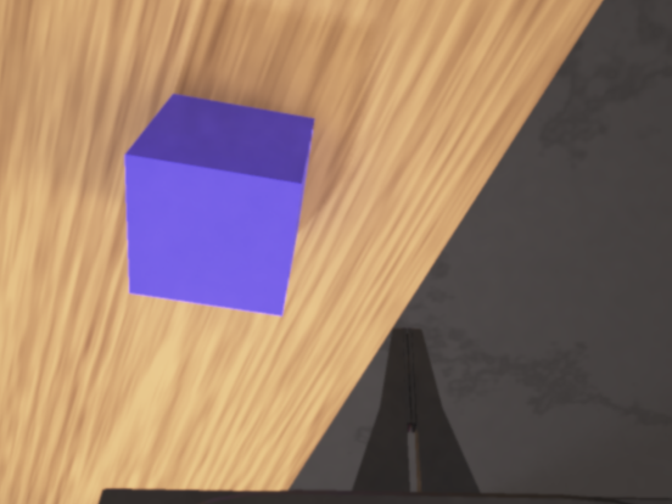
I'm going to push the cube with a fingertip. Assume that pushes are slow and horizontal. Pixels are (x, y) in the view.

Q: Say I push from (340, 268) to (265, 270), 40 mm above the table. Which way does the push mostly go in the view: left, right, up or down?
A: left

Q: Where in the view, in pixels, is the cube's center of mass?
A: (226, 201)

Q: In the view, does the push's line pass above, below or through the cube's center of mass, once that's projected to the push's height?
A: Below it

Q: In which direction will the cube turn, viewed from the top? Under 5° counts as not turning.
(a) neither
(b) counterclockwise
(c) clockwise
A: c
